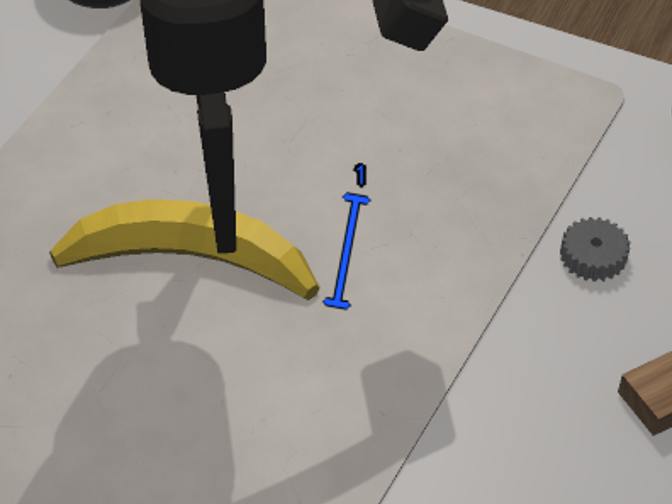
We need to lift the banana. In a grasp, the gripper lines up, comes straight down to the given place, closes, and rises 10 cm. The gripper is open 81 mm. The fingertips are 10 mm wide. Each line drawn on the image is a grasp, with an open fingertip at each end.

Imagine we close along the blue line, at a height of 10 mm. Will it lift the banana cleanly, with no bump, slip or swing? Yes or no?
No
